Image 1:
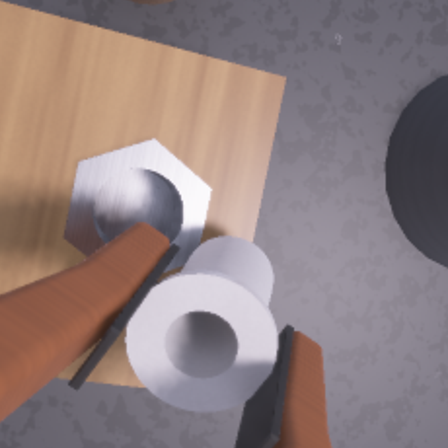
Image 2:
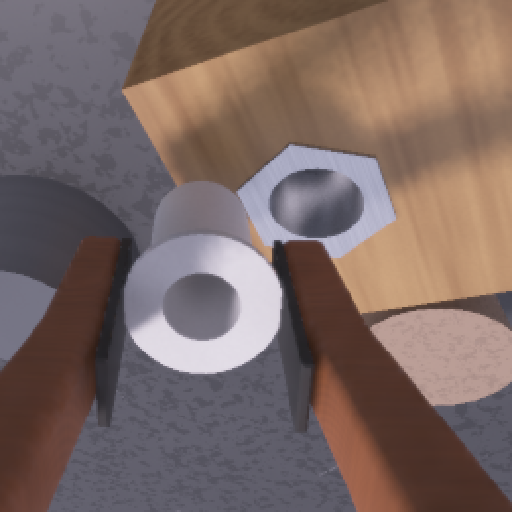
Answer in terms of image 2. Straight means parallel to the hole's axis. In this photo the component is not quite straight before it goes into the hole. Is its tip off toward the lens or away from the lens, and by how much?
Away from the lens, 20.5°
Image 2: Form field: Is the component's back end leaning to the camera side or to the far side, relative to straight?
The back end leans 20.5° to the camera side.
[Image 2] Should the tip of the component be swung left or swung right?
It should be swung right.
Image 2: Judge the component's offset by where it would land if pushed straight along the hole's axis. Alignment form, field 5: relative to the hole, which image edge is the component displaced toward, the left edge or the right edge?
Left edge
